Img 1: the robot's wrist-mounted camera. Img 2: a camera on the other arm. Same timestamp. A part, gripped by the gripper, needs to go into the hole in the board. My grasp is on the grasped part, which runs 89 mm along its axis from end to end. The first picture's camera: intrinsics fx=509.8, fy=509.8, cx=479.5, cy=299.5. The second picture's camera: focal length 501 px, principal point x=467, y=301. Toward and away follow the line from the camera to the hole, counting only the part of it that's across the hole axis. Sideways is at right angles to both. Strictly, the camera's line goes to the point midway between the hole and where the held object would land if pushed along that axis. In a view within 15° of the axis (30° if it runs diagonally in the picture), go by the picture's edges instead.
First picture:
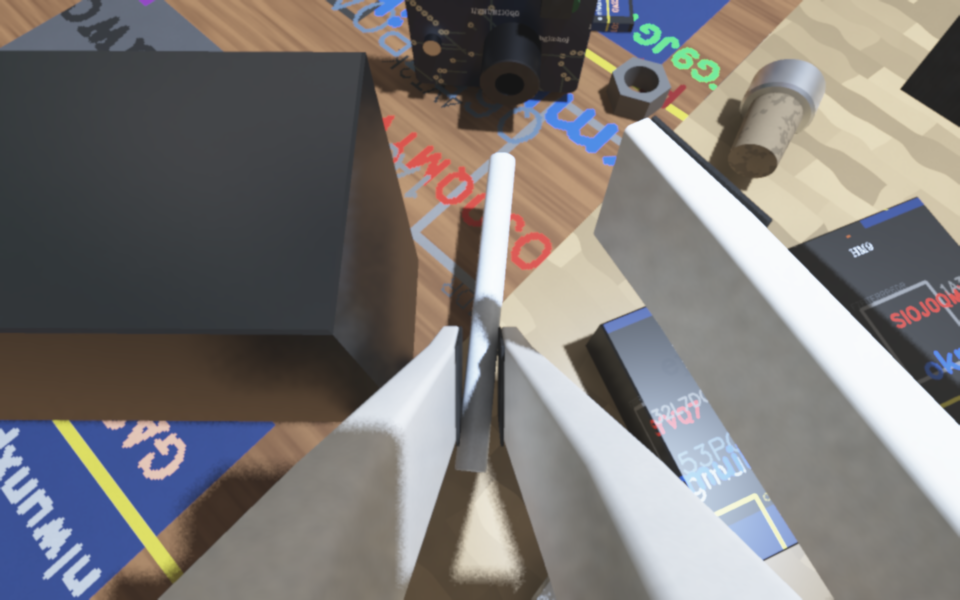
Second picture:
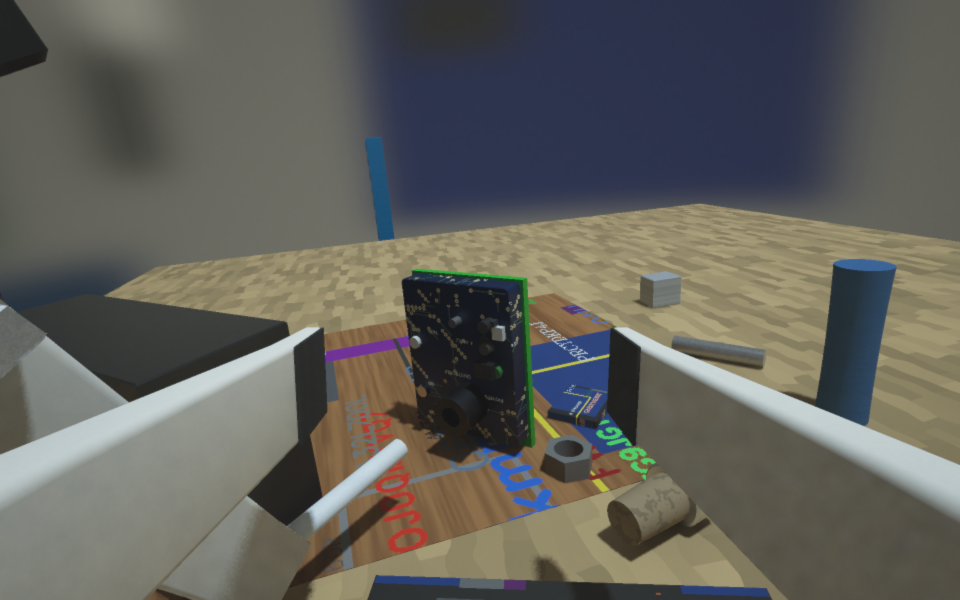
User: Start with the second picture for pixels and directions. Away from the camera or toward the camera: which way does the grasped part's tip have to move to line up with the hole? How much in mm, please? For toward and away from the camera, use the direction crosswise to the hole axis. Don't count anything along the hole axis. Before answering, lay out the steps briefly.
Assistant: The second picture: leading end at x=400, y=447, hole at x=450, y=417
The first picture: leading end at x=502, y=160, hole at x=509, y=84
Let g be the gap along the axis, d the offset away from the second picture's camera, and s the offset downward in the second picture
s ≈ -3.2 mm
In the second picture it looks 23.1 mm out along the axis: 0.74 g + 0.67 d + 0.01 s = 23.1
In the first picture it looks -0.3 mm across the axis (right is positive): -0.74 d + 0.68 s = -0.3
Solving: g = 33.6 mm, d = -2.5 mm
So: Away, 2.5 mm
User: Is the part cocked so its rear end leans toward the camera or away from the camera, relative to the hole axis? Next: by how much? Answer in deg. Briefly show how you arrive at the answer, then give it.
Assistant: Leading end at x=400, y=447
30 mm back along its center line: x=344, y=494
If it were straight, that would be at x=344, y=491
The difference has a component of 1.9 px away from the camera
At about 1.47 px/mm, that's 1.9 / 1.47 = 1.3 mm
Its rear end leans asin(1.3 / 30) = 2° that way, so its leading end points toward the camera
So: Away, 2°
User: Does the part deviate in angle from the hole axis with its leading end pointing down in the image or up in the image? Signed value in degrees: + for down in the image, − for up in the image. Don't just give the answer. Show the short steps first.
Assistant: Leading end at x=400, y=447
30 mm back along its center line: x=344, y=494
If it were straight, that would be at x=344, y=491
The difference has a component of 1.9 px down in the image
At about 2.84 px/mm, that's 1.9 / 2.84 = 0.7 mm
Its rear end leans asin(0.7 / 30) = 1° that way, so its leading end points up in the image
So: -1
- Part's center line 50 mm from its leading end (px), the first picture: x=486, y=319
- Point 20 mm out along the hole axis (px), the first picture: x=505, y=133
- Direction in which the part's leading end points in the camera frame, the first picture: [0.10, -0.94, 0.32]
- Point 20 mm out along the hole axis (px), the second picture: x=423, y=439
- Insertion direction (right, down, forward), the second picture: [0.56, -0.29, 0.78]
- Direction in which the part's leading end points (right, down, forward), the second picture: [0.57, -0.33, 0.75]
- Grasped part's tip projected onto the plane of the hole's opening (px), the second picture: x=449, y=409
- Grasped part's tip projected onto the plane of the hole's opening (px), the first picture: x=509, y=75
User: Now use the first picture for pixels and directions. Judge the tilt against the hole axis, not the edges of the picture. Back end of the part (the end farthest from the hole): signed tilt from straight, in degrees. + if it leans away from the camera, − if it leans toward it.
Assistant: 3°
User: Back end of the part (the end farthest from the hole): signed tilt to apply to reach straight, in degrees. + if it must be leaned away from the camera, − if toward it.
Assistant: -3°
